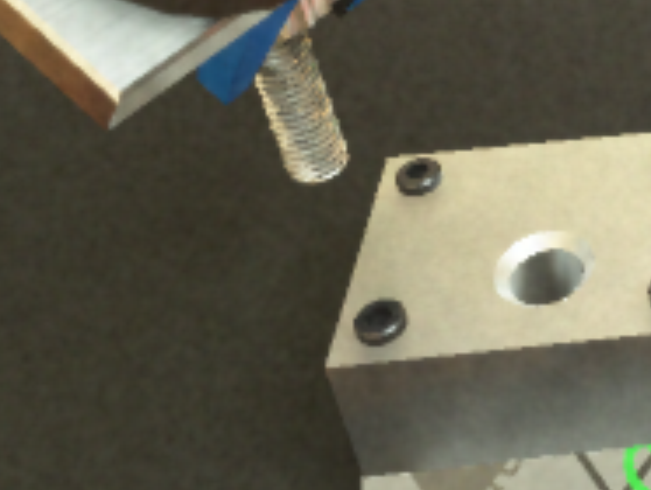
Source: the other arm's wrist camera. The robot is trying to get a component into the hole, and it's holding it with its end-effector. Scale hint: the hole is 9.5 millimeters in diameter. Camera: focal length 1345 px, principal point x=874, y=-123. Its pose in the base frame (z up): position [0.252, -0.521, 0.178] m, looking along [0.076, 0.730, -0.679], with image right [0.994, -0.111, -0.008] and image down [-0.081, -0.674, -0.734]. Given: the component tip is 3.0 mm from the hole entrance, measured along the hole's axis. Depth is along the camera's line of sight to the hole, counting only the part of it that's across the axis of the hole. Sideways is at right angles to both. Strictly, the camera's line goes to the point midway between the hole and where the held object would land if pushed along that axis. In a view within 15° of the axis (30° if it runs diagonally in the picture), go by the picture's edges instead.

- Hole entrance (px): x=544, y=267
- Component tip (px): x=319, y=165
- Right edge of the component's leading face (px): x=348, y=156
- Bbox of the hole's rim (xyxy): [506, 240, 582, 296]
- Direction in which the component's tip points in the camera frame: [0.06, 0.86, 0.51]
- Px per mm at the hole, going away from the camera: 5.6
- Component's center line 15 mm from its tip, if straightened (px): x=291, y=80
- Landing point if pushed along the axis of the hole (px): x=324, y=181
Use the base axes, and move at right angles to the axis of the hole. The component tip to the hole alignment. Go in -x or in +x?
+x
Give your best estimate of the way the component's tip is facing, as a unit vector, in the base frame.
[0.02, -0.22, -0.98]
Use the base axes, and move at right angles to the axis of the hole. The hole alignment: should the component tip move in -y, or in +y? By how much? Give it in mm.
-y, 19.8 mm
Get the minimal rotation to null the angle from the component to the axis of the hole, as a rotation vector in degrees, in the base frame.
[0, 1, 0]
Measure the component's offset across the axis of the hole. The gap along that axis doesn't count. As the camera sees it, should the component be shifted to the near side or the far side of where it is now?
the near side
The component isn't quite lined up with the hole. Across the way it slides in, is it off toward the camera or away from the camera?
away
